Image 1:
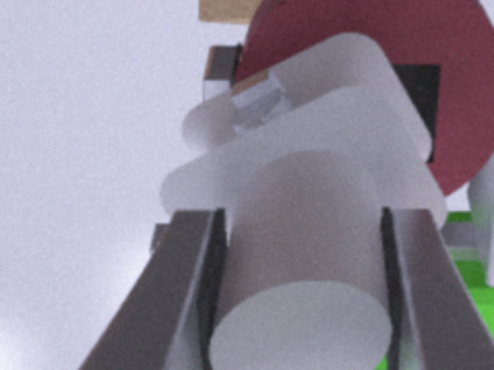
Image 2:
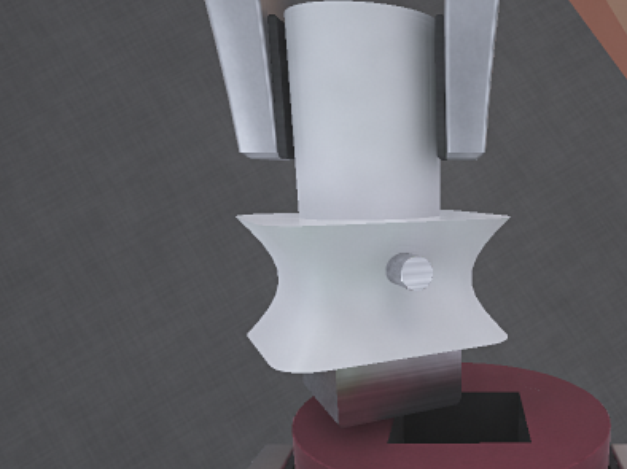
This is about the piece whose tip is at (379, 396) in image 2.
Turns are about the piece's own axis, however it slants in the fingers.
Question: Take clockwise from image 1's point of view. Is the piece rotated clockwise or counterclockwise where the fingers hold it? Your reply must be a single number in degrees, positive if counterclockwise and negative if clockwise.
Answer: 29
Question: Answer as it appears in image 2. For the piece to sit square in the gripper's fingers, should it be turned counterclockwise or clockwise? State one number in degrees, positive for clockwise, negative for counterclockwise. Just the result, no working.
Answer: 29
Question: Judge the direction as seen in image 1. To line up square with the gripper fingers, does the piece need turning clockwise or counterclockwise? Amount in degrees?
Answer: Clockwise, 29°
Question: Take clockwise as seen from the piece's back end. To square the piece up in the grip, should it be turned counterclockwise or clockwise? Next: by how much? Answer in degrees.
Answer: Clockwise, 29°
